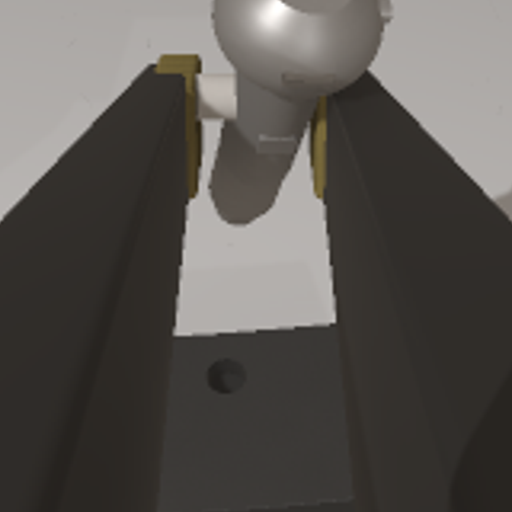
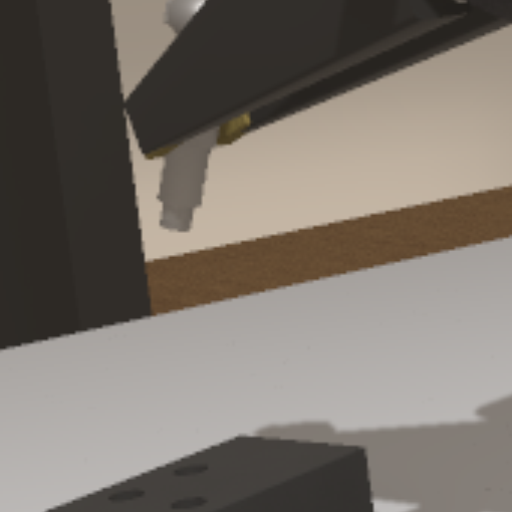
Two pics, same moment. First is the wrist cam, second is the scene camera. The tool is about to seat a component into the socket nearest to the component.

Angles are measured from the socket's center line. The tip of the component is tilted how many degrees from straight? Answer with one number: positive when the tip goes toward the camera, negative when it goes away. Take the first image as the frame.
-15°
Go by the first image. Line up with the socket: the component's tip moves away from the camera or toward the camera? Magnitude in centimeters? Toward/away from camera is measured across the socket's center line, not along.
Away, 0.08 cm
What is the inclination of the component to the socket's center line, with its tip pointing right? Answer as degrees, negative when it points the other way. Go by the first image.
-9
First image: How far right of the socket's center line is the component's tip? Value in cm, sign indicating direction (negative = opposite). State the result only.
0.49
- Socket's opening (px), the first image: (226, 376)
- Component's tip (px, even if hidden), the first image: (237, 205)
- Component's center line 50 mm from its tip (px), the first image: (290, 41)
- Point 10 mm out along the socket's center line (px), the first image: (224, 354)
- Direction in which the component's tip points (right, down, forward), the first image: [-0.16, 0.53, 0.83]
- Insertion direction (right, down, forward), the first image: [0.02, 0.73, 0.69]
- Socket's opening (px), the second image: (190, 470)
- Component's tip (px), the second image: (174, 227)
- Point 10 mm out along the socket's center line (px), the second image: (185, 431)
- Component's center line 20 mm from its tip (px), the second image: (187, 152)
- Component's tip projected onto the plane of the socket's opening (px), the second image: (206, 465)
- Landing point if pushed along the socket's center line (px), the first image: (248, 377)
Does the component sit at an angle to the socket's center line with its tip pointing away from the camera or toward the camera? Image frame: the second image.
Away
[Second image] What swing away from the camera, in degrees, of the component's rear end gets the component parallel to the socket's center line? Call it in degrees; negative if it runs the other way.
5
